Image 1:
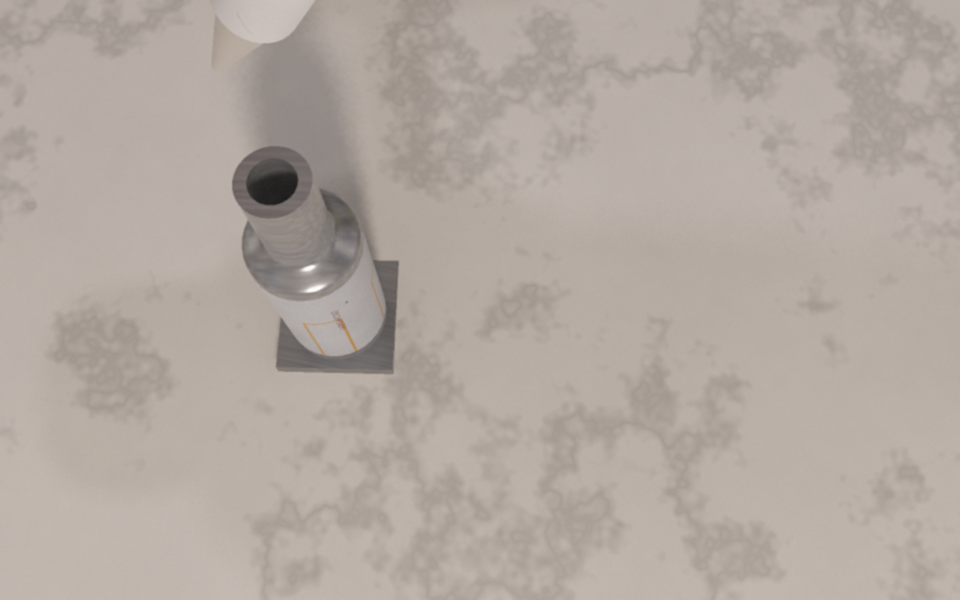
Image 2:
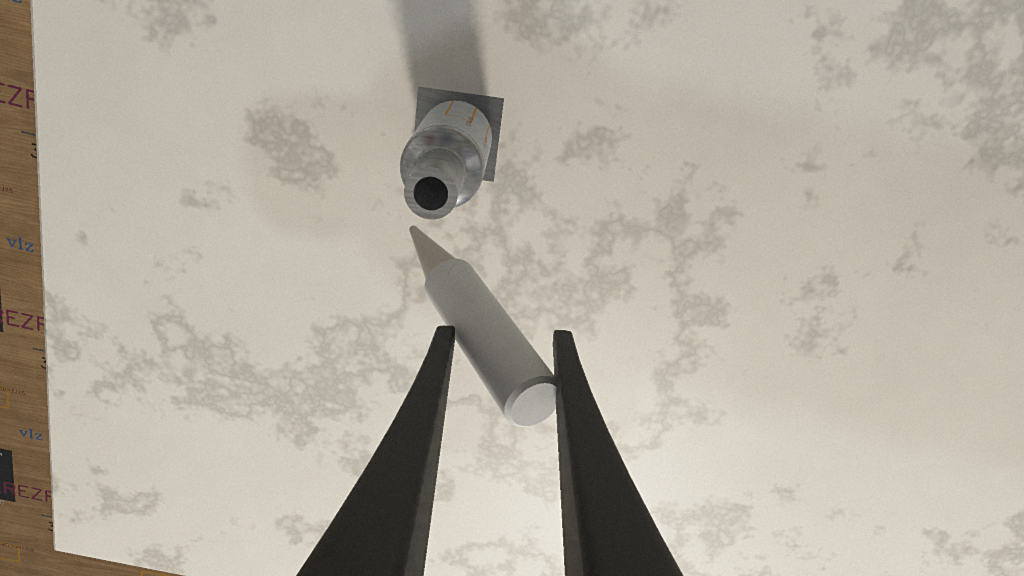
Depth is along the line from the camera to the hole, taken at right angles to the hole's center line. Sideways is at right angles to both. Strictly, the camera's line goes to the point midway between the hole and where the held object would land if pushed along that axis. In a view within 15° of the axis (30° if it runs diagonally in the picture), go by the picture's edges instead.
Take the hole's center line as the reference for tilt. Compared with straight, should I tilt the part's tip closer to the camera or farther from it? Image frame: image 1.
Closer to the camera.
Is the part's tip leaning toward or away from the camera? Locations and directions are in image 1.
It's leaning away from the camera.
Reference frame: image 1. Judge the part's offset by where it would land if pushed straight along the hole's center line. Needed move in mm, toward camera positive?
1.3 mm
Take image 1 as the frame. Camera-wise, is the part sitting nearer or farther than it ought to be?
farther
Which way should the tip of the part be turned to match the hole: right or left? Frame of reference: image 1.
Right
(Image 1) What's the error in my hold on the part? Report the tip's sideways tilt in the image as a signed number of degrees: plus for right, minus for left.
-19°
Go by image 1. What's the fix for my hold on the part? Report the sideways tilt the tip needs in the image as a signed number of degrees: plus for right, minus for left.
19°
